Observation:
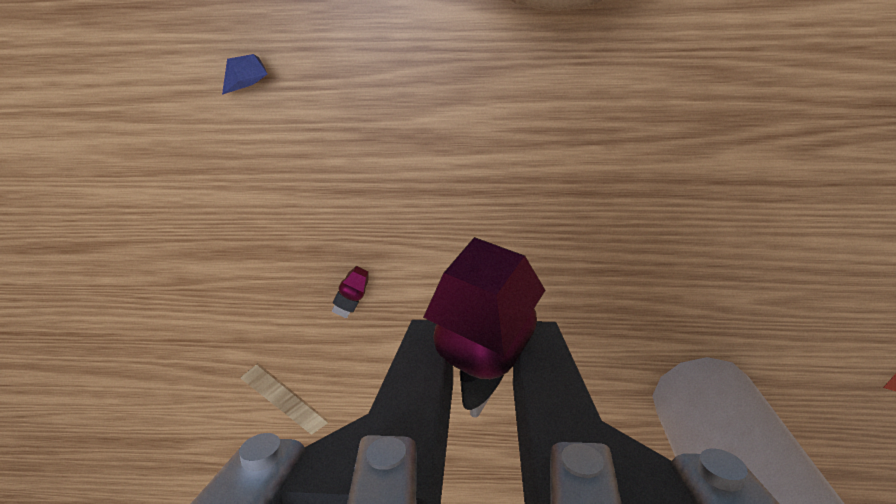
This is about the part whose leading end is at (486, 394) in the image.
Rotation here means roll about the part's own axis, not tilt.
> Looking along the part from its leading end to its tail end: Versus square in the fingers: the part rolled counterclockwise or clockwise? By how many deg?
Counterclockwise, 29°
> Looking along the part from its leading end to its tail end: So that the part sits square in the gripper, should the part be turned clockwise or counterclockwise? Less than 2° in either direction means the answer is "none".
Clockwise
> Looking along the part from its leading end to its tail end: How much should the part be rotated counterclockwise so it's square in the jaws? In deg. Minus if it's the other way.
-29
